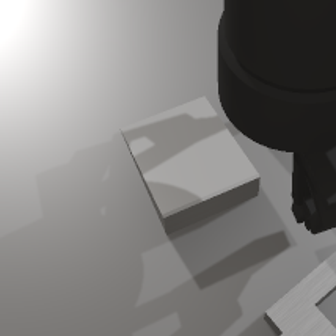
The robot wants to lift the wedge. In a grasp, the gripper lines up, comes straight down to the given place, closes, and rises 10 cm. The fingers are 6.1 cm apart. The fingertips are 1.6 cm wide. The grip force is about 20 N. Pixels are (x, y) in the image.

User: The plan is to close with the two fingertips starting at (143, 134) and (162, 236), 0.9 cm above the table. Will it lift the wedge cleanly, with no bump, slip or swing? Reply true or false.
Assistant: false
